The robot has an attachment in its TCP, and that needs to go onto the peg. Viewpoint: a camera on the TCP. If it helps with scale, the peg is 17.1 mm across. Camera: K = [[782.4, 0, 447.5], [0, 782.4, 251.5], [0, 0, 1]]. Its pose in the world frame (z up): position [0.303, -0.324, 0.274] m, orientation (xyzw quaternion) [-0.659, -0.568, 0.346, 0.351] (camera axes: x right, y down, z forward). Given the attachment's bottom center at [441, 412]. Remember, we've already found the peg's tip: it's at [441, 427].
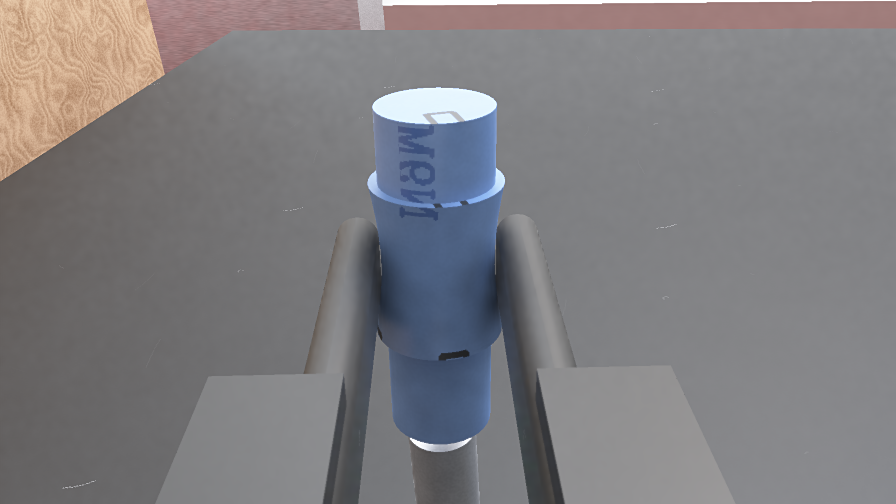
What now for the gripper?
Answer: Swing the attachment's top 2.8° left and 3.6° towards the camera, pivoting on its bottom. Move the attachment 6 mm away from the camera. Then push it straight on.

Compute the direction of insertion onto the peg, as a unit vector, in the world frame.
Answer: [0.00, 0.00, -1.00]

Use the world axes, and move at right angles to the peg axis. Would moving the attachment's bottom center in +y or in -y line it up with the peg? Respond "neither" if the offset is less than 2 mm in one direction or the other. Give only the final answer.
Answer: neither

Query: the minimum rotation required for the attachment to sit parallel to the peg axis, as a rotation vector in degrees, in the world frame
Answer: [3, 3, 0]
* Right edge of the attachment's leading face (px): [489, 410]
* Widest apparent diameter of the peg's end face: 68 px
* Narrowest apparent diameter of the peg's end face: 48 px
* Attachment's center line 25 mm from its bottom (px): [439, 323]
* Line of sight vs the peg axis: 46.5°
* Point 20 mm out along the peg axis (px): [436, 364]

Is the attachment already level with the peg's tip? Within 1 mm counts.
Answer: No
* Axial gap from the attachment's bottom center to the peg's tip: 10 mm
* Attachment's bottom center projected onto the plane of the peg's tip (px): [444, 444]
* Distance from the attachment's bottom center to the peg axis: 6 mm
